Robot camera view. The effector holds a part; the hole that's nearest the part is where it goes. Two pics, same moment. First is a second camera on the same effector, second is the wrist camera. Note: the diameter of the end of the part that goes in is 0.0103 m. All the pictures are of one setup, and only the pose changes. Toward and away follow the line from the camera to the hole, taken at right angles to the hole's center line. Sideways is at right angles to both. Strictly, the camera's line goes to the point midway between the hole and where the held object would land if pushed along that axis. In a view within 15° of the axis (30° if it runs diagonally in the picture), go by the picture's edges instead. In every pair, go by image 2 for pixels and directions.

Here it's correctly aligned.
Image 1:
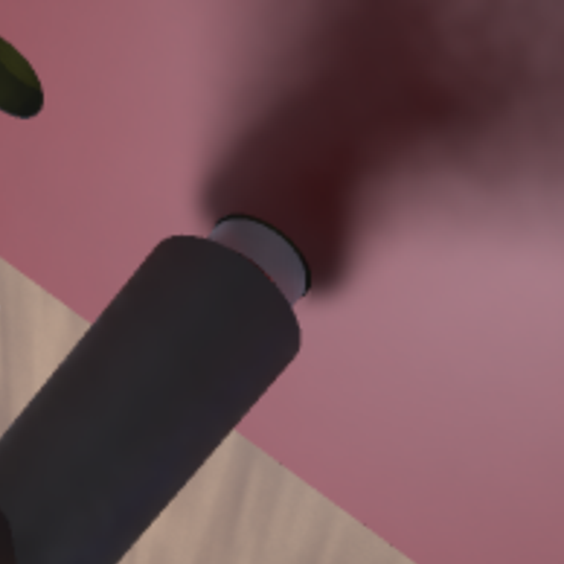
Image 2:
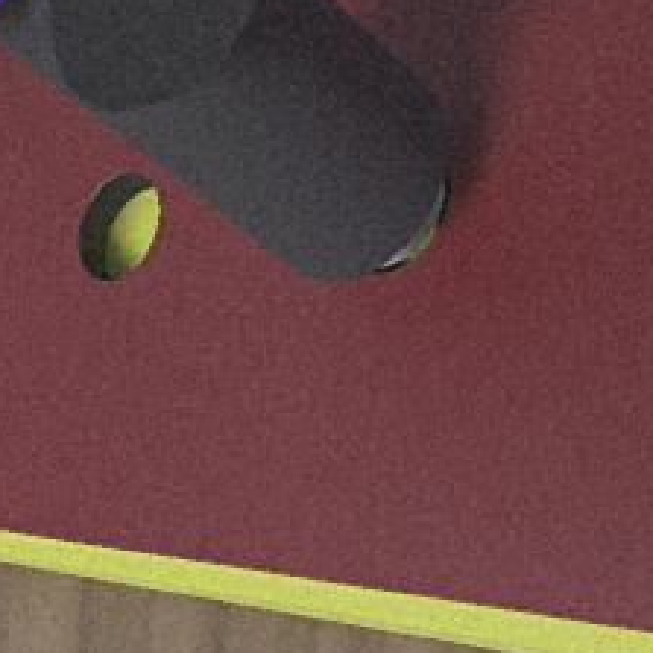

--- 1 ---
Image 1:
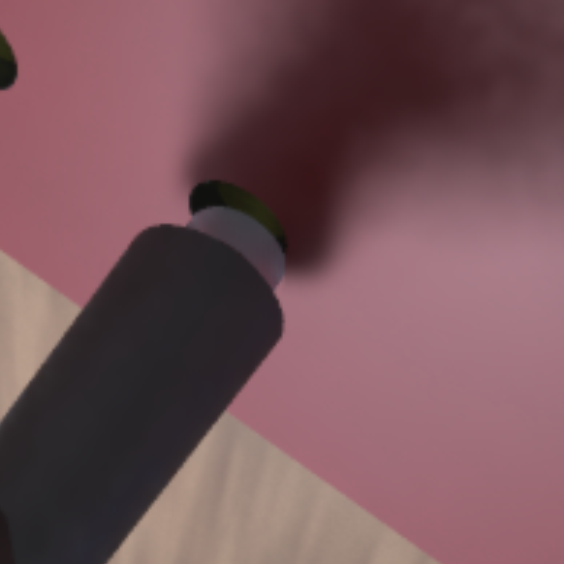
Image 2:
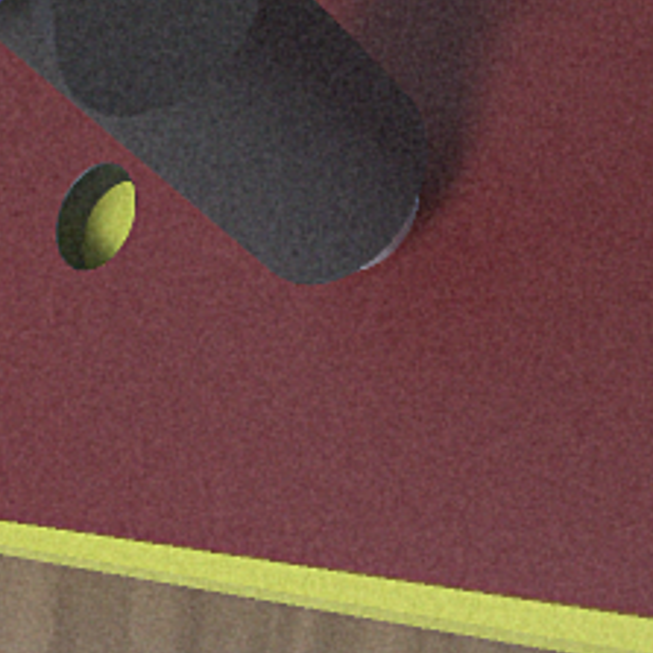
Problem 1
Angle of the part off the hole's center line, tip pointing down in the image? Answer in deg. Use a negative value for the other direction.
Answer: 2
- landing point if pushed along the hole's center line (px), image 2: (369, 216)
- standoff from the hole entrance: 0.9 mm
